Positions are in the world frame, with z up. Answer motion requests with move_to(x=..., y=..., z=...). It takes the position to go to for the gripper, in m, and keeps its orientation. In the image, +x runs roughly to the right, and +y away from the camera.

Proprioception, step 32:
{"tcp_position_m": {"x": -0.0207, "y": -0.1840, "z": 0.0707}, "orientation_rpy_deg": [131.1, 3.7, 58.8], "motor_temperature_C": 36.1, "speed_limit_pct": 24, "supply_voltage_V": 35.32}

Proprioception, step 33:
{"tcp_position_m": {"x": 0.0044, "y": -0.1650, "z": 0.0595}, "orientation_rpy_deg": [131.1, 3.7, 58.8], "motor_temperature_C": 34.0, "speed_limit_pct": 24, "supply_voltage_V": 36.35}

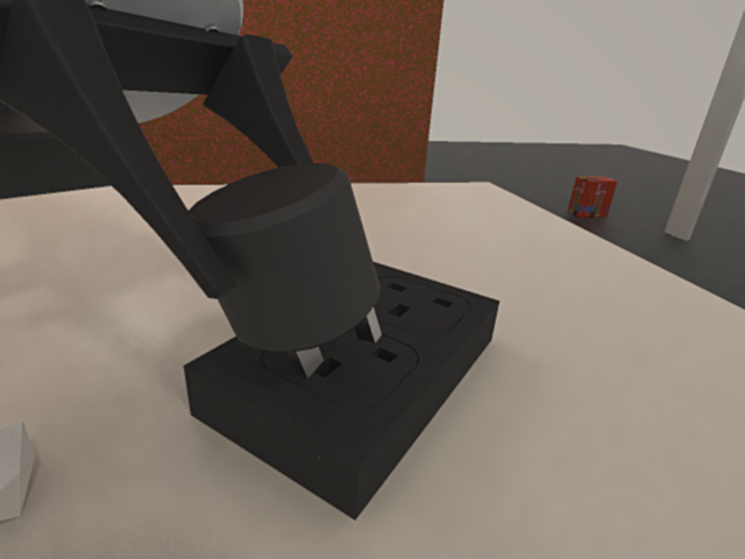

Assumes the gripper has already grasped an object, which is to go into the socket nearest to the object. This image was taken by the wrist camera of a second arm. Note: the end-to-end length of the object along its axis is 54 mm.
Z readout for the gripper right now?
0.0595
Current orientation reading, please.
[131.1, 3.7, 58.8]
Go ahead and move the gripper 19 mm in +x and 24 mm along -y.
move_to(x=0.0234, y=-0.1890, z=0.0595)
